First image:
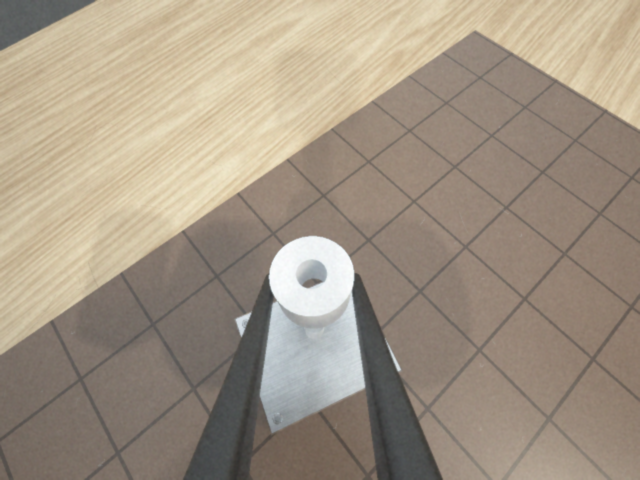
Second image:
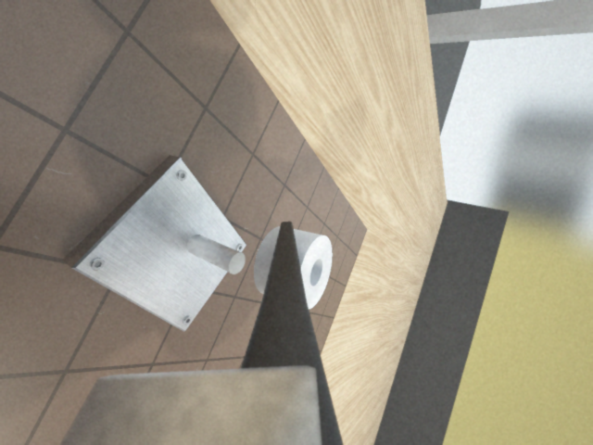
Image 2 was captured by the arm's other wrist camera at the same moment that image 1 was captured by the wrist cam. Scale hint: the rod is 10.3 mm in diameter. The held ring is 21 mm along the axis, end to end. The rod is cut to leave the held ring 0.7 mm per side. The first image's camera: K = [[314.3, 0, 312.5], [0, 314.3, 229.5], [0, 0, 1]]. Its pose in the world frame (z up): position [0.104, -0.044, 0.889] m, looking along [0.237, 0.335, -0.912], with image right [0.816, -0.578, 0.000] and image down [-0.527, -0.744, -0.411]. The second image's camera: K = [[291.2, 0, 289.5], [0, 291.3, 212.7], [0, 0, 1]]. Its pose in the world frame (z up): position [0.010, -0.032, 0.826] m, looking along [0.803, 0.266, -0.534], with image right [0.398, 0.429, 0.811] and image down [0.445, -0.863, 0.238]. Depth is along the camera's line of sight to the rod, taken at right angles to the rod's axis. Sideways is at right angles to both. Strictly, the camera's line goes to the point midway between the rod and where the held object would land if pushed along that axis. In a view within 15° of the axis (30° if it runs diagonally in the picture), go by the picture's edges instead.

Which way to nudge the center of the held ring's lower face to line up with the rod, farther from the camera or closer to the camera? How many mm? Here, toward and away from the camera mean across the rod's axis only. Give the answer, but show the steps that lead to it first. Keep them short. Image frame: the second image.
Leading end at [274, 260], rod at [237, 263]
Gap along the axis ≈ 13.6 mm
Pushed straight on, it lands at [252, 250]
Its miss has a component of 8.5 px farther from the camera
Scale that way ≈ 1.32 px/mm
Offset = 8.5 / 1.32 = 6.4 mm
Answer: Closer, 6.4 mm

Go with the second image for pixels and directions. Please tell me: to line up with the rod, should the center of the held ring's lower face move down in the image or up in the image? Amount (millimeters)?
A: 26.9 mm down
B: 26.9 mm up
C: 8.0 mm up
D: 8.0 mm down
D

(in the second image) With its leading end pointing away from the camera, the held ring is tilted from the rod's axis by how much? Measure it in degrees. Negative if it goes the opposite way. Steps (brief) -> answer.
If it were straight, the held ring would be seen about 58° from end-on
It's seen about 59° from end-on
Its tail end leans 59 - 58 = 1° farther from the camera, so its leading end points closer to the camera
Answer: -1

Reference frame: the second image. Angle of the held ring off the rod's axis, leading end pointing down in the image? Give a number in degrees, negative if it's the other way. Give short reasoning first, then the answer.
Leading end at [274, 260]
20 mm back along its center line: [314, 271]
If it were straight, that would be at [312, 275]
The difference has a component of 4.3 px up in the image
At about 2.44 px/mm, that's 4.3 / 2.44 = 1.8 mm
Its tail end leans asin(1.8 / 20) = 5° that way, so its leading end points down in the image
Answer: +5

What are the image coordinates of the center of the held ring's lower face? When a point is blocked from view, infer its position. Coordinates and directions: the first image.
[313, 291]

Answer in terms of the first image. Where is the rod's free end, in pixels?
[314, 320]

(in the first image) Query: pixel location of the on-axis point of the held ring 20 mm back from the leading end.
[311, 274]

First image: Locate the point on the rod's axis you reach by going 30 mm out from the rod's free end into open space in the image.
[314, 308]

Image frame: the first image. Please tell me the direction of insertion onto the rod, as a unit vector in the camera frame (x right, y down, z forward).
[0.00, 0.41, 0.91]

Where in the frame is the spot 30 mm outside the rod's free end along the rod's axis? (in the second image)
[291, 288]

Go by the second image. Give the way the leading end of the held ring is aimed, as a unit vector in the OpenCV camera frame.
[-0.85, -0.16, 0.50]

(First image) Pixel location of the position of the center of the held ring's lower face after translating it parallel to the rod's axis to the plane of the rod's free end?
[313, 298]

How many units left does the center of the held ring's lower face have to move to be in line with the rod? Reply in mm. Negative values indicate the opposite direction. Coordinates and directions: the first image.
-0.2

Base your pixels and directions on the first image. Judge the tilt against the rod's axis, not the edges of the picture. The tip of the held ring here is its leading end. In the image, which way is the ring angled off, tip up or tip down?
Tip down
